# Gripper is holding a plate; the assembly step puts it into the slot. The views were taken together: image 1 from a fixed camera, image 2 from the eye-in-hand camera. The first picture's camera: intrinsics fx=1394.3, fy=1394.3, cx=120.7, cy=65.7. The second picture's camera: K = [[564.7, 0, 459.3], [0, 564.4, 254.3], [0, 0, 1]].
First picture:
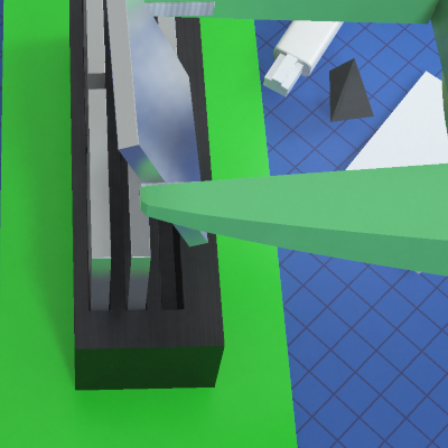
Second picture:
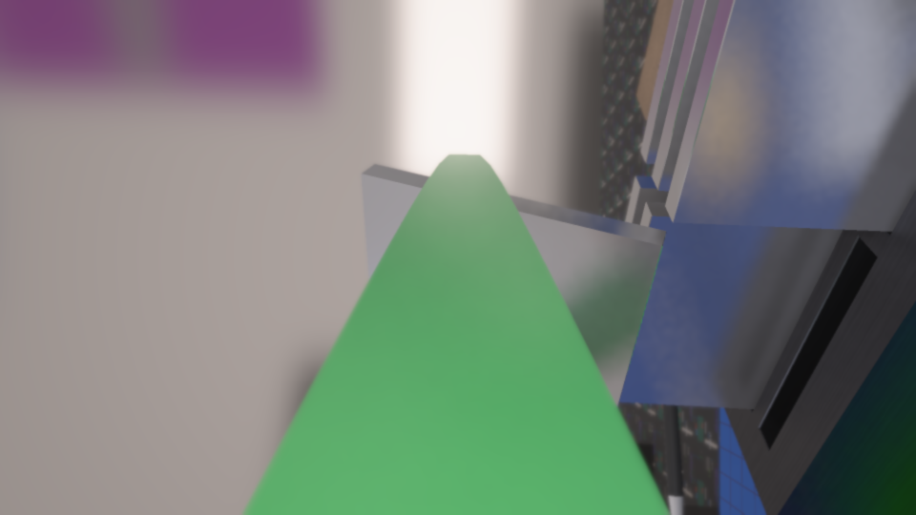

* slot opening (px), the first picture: (168, 224)
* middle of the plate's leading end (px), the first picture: (189, 159)
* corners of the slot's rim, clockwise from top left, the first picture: (154, 145), (173, 145), (183, 308), (162, 309)
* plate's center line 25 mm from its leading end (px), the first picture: (167, 125)
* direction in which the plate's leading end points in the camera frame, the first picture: [0.33, 0.50, 0.80]
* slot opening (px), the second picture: (808, 356)
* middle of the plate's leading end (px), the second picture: (633, 353)
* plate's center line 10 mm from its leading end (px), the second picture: (592, 340)
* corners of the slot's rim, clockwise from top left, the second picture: (858, 236), (876, 257), (768, 450), (758, 427)
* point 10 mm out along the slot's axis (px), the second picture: (767, 354)
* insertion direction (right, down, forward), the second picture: [1.00, 0.04, -0.04]
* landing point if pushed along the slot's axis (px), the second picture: (822, 362)
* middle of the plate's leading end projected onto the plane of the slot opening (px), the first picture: (181, 216)
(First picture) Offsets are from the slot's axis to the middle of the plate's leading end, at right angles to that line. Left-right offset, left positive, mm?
-4 mm
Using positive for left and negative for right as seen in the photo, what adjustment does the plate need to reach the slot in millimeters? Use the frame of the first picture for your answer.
+4 mm
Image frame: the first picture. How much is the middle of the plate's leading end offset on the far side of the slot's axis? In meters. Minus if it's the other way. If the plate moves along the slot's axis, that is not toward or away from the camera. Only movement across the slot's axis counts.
0.004
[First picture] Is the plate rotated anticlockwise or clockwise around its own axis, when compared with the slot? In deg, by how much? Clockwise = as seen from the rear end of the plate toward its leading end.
anticlockwise, 2°
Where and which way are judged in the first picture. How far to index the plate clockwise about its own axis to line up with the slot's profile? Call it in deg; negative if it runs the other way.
2
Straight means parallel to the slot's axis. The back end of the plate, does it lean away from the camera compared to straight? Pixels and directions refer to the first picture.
No
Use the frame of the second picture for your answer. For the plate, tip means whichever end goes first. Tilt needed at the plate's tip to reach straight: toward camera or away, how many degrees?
Away, 15°
